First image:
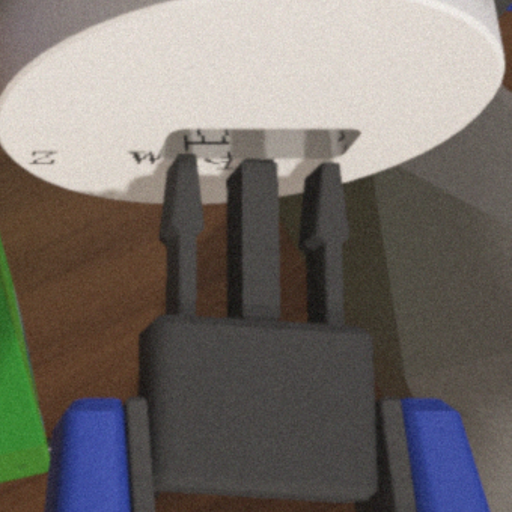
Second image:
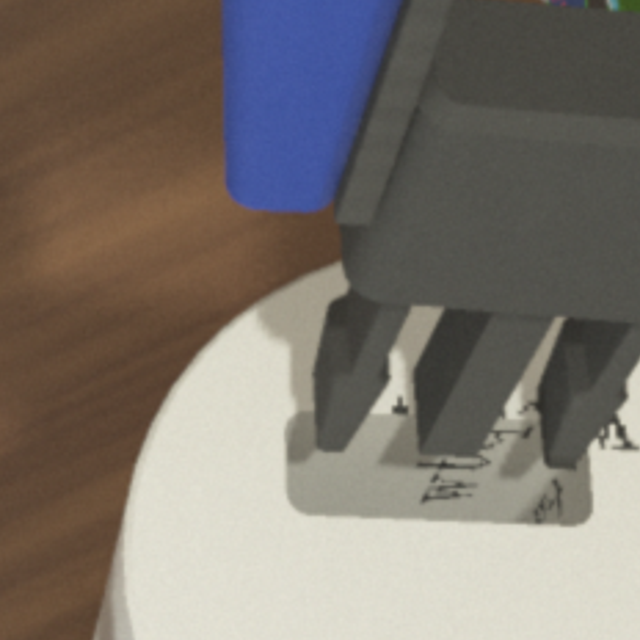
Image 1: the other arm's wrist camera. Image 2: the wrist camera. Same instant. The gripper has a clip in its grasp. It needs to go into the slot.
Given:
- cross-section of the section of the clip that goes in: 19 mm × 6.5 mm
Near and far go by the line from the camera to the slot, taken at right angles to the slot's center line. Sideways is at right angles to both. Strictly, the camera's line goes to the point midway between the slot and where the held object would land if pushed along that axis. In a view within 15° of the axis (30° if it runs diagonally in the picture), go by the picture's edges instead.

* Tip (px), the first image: (251, 167)
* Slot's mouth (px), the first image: (258, 144)
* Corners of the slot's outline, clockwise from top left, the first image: (171, 128), (365, 128), (340, 158), (155, 158)
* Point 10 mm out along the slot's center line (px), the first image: (267, 231)
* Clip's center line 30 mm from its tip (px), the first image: (253, 444)
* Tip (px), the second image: (441, 419)
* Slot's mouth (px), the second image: (438, 468)
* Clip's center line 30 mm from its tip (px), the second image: (596, 126)
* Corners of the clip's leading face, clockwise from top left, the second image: (311, 368), (563, 387), (572, 470), (316, 451)
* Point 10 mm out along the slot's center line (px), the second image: (474, 398)
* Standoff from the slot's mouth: 1 mm
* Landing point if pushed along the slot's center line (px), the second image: (436, 428)
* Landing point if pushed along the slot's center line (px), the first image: (250, 155)
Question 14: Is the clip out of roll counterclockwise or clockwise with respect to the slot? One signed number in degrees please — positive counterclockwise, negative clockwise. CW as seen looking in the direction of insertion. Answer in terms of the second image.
0.0
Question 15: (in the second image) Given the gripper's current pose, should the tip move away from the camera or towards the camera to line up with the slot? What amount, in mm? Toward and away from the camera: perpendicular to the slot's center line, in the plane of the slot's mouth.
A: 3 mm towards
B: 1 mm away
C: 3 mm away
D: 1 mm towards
A
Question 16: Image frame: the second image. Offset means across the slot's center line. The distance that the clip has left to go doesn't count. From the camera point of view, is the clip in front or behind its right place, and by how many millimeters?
Behind, 3 mm
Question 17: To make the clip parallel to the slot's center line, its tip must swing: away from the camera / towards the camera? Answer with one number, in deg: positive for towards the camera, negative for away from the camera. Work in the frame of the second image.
-6.6
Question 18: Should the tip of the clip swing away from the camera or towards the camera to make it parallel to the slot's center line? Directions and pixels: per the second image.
Away
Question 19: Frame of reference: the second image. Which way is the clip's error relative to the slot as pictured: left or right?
Left
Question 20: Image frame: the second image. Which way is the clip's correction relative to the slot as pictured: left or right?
Right
